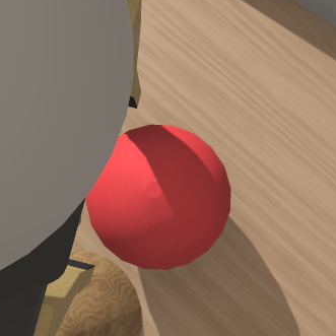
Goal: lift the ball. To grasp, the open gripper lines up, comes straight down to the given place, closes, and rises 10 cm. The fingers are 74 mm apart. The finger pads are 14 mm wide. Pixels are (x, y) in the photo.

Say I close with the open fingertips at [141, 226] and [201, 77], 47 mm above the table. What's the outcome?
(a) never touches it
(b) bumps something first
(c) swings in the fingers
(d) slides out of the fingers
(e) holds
b
